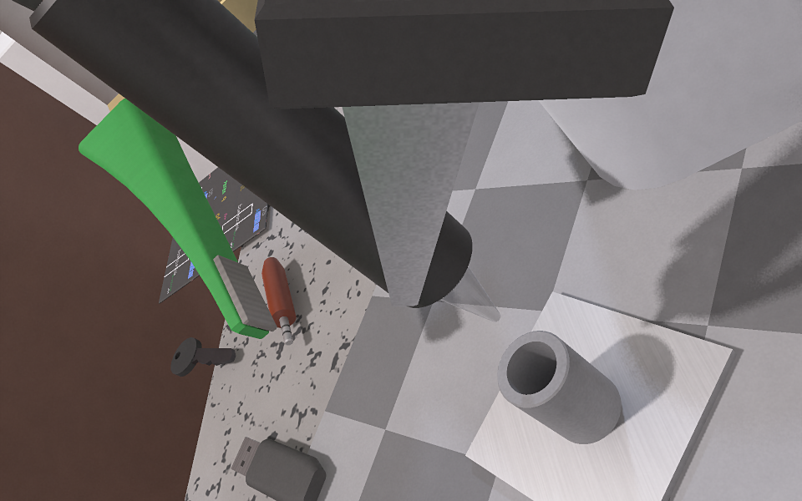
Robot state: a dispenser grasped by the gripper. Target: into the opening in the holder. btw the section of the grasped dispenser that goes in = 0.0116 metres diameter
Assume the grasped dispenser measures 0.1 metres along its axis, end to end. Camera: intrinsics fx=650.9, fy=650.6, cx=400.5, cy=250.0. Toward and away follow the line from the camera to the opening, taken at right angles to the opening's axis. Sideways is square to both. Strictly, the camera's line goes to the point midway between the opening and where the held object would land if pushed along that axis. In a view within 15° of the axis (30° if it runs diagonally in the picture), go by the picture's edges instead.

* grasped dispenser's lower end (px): (496, 317)
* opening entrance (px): (531, 367)
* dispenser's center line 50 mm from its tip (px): (335, 184)
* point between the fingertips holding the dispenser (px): (401, 259)
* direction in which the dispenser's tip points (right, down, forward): [0.64, 0.52, 0.56]
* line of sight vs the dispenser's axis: 46°
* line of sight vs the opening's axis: 38°
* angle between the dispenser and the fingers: 40°
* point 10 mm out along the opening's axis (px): (506, 349)
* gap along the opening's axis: 11 mm
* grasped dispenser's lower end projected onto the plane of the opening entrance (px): (521, 337)
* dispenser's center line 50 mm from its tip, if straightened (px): (338, 194)
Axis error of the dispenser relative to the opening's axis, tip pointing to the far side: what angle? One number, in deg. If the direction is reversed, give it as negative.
-3
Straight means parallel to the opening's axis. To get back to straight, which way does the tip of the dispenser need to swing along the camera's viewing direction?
Away from the camera
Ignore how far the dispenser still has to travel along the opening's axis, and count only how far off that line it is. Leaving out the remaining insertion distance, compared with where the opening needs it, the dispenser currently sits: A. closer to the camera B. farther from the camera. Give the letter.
B
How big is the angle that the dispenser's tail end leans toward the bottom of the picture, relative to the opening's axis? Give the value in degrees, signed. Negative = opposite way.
-1
